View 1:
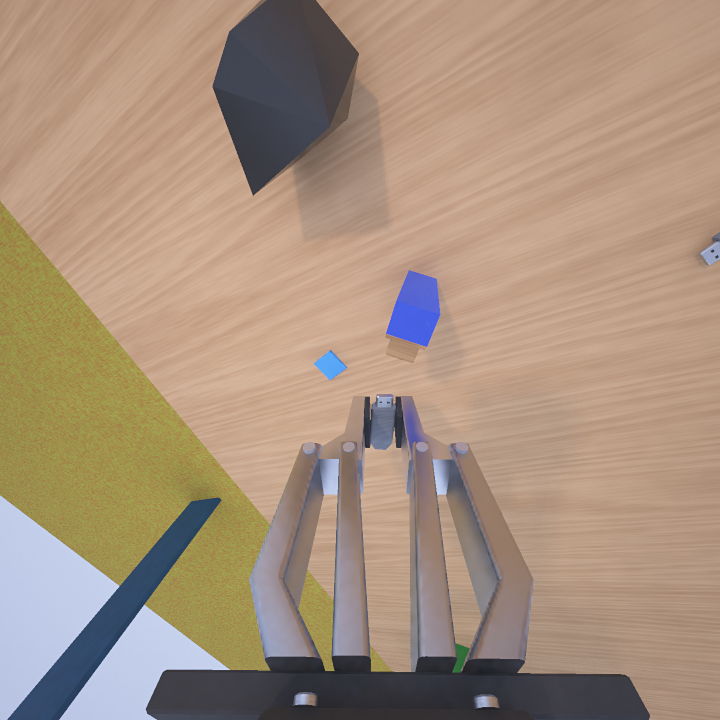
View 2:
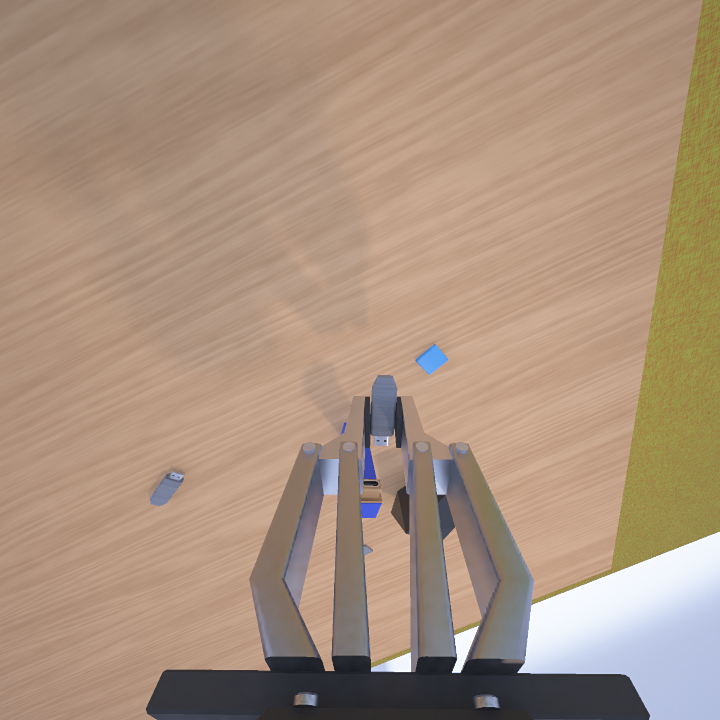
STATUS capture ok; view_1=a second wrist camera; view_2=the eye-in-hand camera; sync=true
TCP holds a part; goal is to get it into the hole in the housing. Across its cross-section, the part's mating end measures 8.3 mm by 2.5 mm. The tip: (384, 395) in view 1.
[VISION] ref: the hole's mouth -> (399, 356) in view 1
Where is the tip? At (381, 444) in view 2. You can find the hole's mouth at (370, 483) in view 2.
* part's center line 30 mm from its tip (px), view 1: (381, 436)
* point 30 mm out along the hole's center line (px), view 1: (380, 410)
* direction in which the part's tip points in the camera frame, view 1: [0.03, -0.81, -0.59]
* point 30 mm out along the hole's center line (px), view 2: (386, 443)
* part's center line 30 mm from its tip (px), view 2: (384, 393)
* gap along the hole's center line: 24.5 mm
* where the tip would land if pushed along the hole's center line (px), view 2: (369, 475)
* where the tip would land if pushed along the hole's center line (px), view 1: (400, 351)
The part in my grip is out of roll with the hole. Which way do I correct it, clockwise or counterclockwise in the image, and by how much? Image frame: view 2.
Counterclockwise, by 11°.
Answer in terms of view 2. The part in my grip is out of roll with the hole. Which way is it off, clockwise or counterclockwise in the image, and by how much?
Clockwise, by 11°.
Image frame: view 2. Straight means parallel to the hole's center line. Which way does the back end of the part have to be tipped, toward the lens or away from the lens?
Toward the lens
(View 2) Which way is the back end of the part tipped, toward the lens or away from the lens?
Away from the lens
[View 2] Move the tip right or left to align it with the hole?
right
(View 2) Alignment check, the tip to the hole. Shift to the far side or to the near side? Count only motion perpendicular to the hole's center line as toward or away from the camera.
near side
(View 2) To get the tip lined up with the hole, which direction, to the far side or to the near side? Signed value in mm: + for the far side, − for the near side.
-4.2
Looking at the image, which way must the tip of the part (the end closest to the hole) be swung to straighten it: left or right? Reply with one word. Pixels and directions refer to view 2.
left
